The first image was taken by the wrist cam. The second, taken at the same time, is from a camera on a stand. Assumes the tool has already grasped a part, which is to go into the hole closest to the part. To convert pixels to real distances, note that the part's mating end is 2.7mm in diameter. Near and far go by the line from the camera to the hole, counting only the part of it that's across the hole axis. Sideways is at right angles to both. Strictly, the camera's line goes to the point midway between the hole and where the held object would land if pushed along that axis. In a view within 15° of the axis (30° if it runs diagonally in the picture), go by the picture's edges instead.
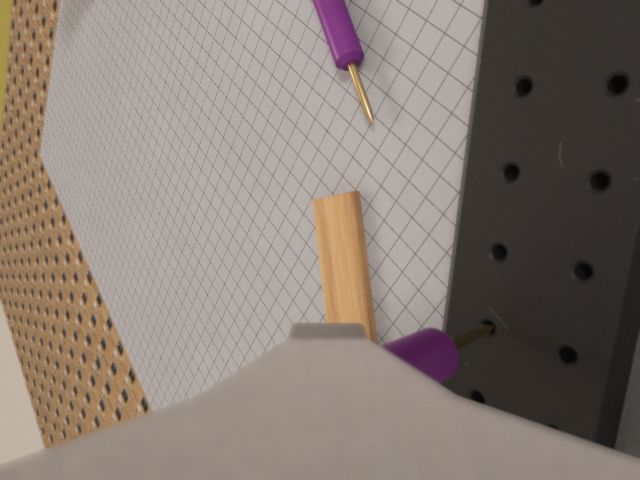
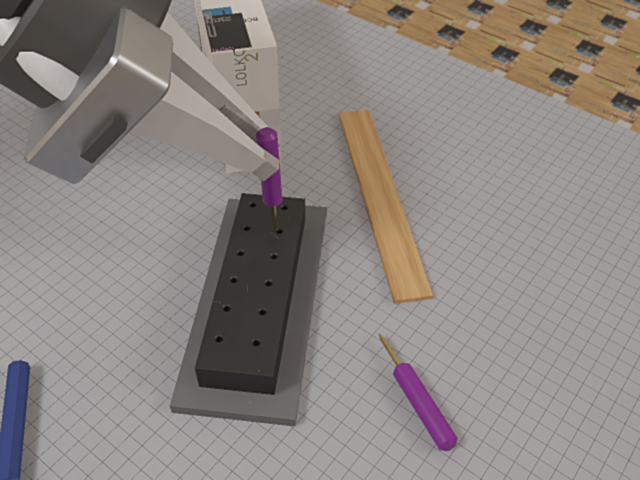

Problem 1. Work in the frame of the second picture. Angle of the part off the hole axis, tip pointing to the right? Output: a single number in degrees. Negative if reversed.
1
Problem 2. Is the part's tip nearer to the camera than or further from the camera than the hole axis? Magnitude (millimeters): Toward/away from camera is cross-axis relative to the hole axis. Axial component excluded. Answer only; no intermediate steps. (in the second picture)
nearer, 1 mm
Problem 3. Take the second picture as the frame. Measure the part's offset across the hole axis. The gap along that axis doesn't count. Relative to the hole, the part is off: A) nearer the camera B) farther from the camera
A
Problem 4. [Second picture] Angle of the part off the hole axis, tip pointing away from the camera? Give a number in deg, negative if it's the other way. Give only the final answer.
-1
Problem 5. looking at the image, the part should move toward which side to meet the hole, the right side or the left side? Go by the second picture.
the right side
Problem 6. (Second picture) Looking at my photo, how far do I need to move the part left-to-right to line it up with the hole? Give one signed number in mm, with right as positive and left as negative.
+2 mm
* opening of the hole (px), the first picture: (486, 328)
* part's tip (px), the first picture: (492, 326)
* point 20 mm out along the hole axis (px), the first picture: (438, 348)
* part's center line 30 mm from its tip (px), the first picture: (417, 361)
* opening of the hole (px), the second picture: (279, 231)
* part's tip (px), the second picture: (275, 231)
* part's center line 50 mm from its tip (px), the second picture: (269, 162)
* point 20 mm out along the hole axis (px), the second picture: (278, 205)
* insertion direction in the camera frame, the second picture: [-0.01, 0.66, 0.75]
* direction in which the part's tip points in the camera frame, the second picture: [0.02, 0.67, 0.74]
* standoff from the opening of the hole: 1 mm
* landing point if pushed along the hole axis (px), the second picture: (275, 232)
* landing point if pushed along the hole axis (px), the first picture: (494, 325)
